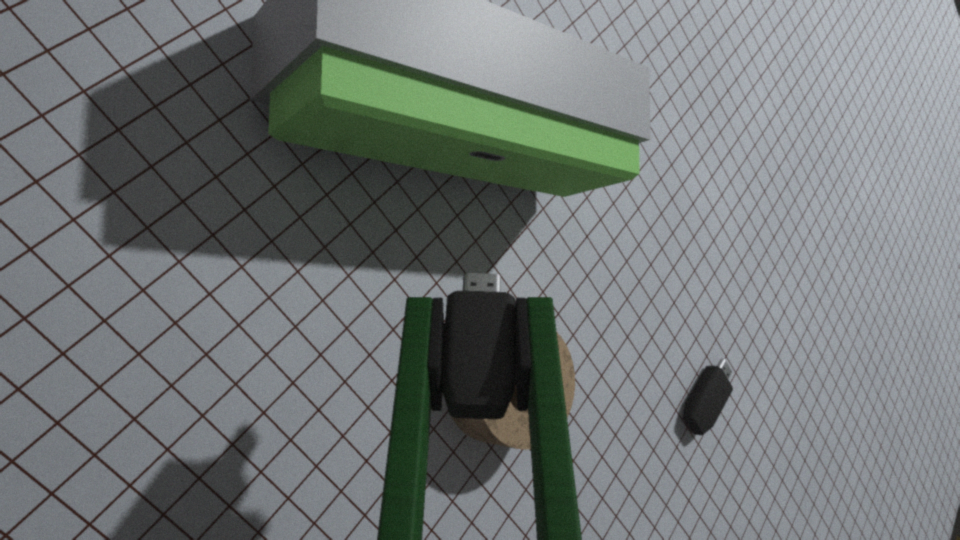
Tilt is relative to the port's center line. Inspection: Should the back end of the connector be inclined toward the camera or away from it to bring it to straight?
The back end should be inclined 34° away from the camera.

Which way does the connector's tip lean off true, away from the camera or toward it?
Away

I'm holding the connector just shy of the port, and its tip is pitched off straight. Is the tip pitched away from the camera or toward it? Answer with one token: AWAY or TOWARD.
AWAY

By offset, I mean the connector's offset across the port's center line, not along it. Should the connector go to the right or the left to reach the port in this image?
The right

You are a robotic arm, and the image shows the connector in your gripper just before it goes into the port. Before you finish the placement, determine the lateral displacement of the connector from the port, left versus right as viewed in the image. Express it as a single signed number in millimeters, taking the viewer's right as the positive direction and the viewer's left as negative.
-1.1 mm

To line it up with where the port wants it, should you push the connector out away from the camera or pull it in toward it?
Push out

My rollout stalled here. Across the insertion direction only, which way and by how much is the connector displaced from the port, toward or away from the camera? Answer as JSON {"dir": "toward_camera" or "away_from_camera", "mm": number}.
{"dir": "toward_camera", "mm": 19.2}

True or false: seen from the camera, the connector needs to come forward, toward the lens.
False

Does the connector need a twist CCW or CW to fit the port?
It needs a 37° twist CW.

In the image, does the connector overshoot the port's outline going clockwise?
No.

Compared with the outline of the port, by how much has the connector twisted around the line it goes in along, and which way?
Anticlockwise, 37°.
